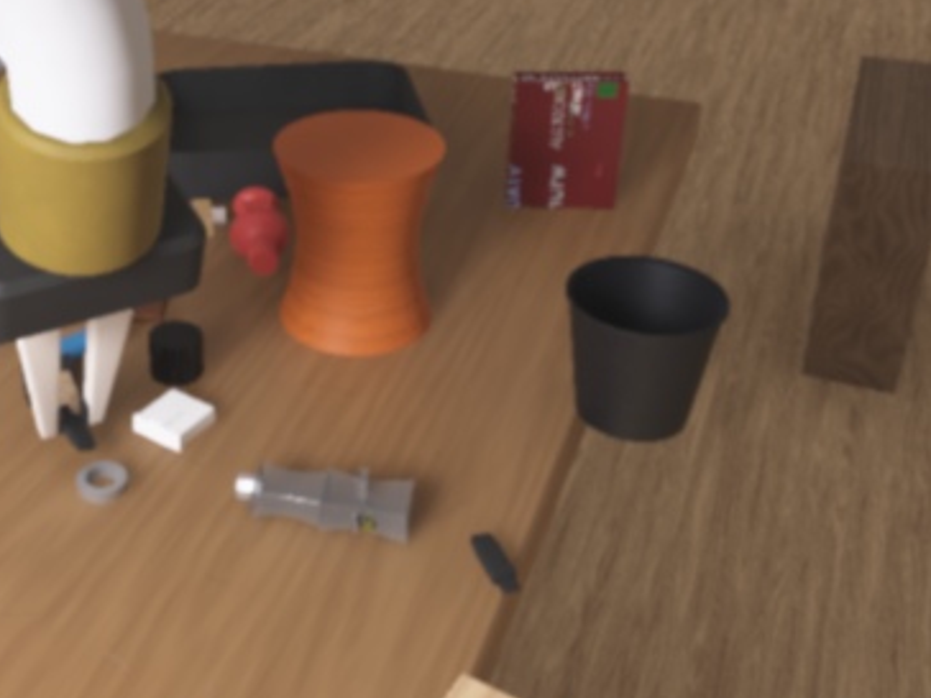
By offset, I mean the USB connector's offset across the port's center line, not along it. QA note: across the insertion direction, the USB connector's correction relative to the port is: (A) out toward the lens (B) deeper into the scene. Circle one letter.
B
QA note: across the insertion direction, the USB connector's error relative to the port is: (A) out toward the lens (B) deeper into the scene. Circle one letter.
A
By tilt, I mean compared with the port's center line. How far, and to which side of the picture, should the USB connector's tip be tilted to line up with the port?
7° to the right
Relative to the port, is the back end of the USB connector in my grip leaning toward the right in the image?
Yes
